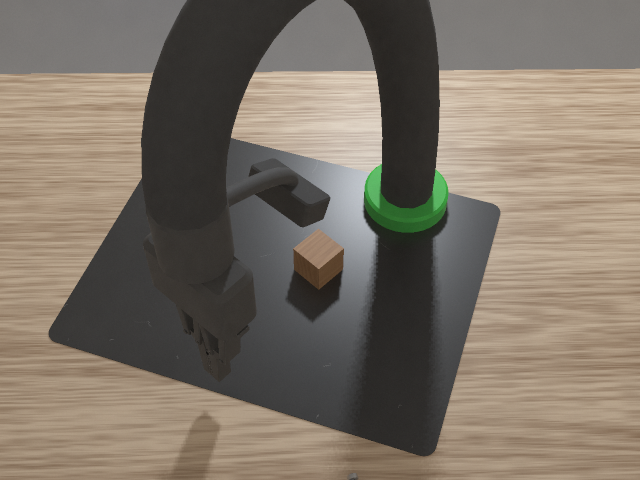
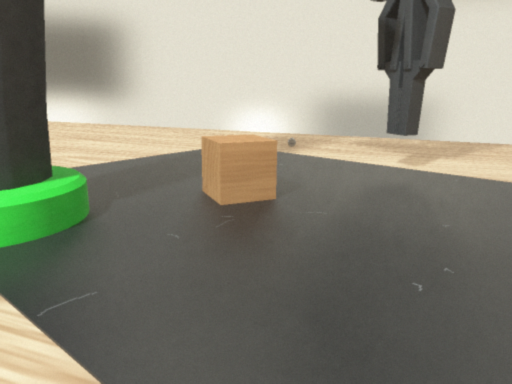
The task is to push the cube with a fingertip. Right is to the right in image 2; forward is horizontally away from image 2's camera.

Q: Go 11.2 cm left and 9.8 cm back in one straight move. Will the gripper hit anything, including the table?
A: Yes.
